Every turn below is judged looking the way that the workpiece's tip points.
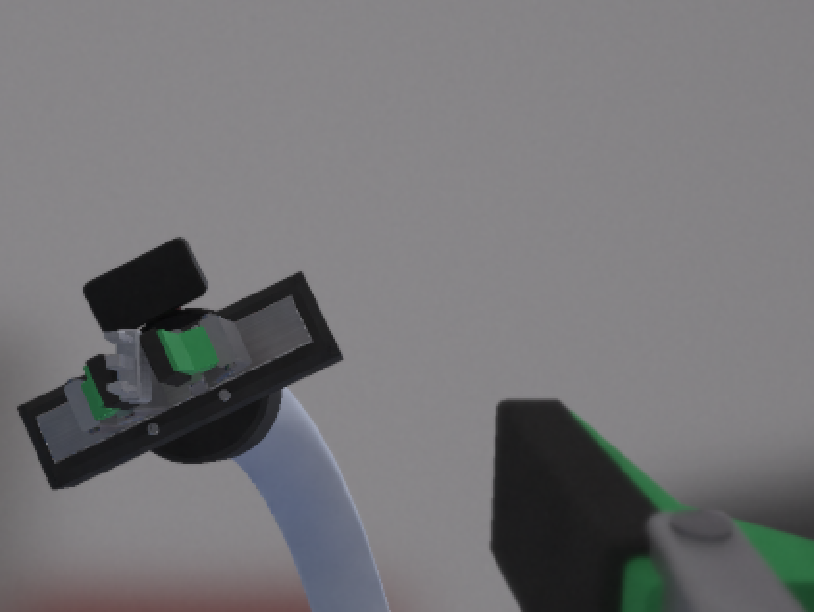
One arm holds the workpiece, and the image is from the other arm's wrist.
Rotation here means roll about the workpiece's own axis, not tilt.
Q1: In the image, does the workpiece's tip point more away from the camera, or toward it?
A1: toward
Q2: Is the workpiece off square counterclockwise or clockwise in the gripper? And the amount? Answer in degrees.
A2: counterclockwise, 21 degrees
